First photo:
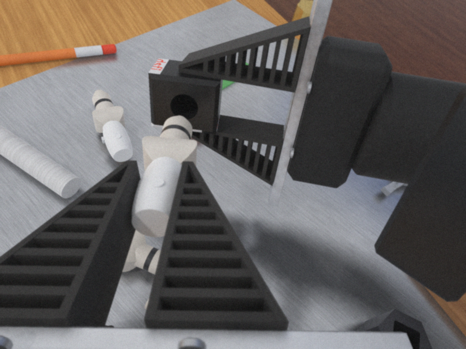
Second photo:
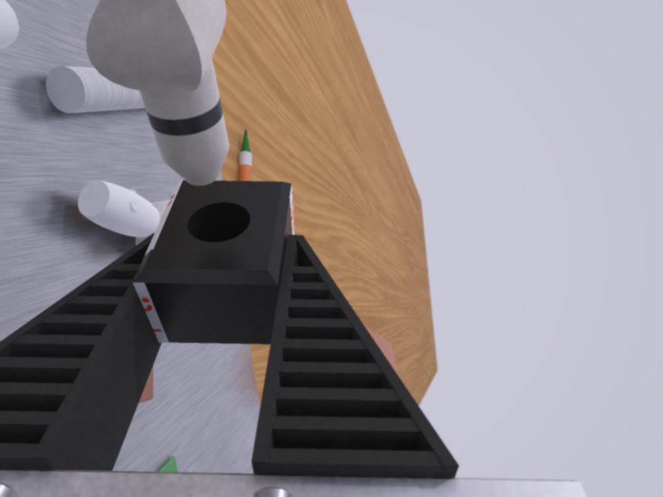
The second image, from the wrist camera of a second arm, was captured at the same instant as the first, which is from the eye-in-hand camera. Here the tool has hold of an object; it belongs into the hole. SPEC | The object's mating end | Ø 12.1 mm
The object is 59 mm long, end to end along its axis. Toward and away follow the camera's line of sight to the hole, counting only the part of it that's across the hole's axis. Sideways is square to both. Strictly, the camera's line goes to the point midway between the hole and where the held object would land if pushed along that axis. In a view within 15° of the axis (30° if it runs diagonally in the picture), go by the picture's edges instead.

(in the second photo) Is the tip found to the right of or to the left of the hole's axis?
Left
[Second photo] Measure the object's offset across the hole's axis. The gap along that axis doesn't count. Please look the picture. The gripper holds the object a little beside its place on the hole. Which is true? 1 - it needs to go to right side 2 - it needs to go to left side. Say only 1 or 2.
1
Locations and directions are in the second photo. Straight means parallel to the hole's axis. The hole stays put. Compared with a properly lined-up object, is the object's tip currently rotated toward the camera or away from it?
The tip is rotated 3° away from the camera.
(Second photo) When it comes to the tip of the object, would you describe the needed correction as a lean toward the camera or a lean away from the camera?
Toward
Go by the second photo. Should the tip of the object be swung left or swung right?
It should be swung left.
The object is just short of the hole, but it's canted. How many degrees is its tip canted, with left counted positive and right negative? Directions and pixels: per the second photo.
-2°
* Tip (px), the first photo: (180, 121)
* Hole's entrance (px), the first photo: (184, 107)
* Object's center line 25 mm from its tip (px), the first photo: (171, 155)
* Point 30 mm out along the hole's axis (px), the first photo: (170, 142)
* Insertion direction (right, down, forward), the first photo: [0.06, -0.61, 0.79]
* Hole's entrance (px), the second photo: (219, 221)
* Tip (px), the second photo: (202, 175)
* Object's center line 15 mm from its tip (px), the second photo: (183, 103)
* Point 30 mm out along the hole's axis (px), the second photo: (189, 80)
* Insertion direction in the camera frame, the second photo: [0.00, 0.72, 0.69]
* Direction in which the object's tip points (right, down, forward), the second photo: [0.01, 0.69, 0.73]
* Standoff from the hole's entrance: 11.5 mm
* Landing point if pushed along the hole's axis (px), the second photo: (212, 221)
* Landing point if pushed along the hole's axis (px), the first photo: (184, 109)
